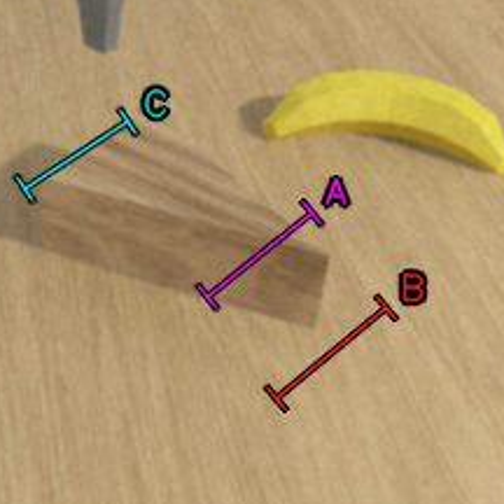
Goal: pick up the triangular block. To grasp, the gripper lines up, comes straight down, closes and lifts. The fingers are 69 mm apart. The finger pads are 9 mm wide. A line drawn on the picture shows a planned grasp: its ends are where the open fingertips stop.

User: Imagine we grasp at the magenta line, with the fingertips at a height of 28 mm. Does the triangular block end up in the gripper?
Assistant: Yes
